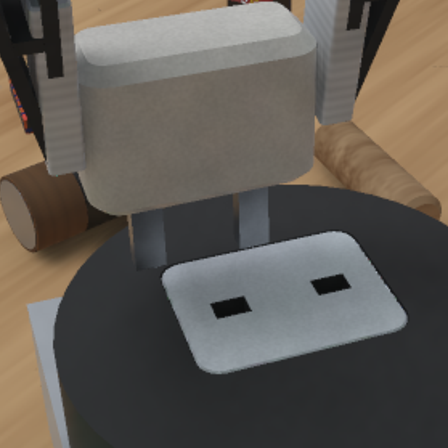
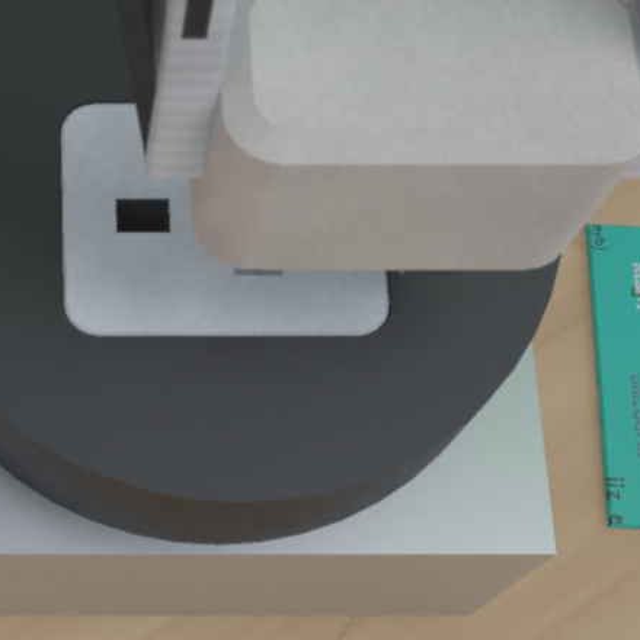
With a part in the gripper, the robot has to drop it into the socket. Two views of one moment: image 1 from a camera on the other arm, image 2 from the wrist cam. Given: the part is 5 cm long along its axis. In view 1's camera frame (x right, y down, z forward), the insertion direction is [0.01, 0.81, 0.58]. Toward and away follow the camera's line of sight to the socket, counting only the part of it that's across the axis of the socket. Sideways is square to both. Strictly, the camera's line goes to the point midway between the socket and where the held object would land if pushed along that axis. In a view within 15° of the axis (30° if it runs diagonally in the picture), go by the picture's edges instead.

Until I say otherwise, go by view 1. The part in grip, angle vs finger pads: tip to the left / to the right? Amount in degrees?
0 deg
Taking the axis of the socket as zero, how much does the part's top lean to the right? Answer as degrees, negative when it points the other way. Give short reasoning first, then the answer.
Tip at (201, 252)
50 mm back along its center line: (189, 32)
If it were straight, that would be at (189, 32)
The difference has a component of 0.0 px to the right
At about 5.58 px/mm, that's 0.0 / 5.58 = 0.0 mm
Its top leans asin(0.0 / 50) = 0° that way
=> 0
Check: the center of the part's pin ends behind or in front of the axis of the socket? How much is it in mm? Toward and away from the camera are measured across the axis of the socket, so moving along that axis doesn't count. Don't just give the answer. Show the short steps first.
View 1: tip at (201, 252), socket at (281, 295)
View 2: tip at (339, 263), socket at (222, 215)
Let g be the gap along the axis, d the offset away from view 1's camera, and s the offset to the right in view 1
s ≈ -16.4 mm
In view 1 it looks 8.8 mm out along the axis: 0.77 g + 0.64 d + 0.03 s = 8.8
In view 2 it looks -1.6 mm out along the axis: 0.46 g - 0.89 d - 0.02 s = -1.6
Solving: g = 7.2 mm, d = 5.9 mm
=> behind, 5.9 mm
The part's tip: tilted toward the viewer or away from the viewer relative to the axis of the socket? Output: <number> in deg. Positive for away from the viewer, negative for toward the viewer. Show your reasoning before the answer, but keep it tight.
Tip at (201, 252)
50 mm back along its center line: (189, 32)
If it were straight, that would be at (189, 32)
The difference has a component of 0.0 px away from the viewer
At about 2.46 px/mm, that's 0.0 / 2.46 = 0.0 mm
Its top leans asin(0.0 / 50) = 0° that way
=> 0
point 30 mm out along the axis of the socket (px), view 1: (281, 174)
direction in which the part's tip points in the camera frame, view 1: [0.01, 0.81, 0.58]
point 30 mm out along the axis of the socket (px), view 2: (257, 104)
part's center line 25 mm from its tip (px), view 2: (384, 174)
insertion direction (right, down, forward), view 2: [0.00, 0.31, 0.95]
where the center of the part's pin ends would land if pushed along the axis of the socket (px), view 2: (328, 285)
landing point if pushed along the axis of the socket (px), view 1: (202, 279)
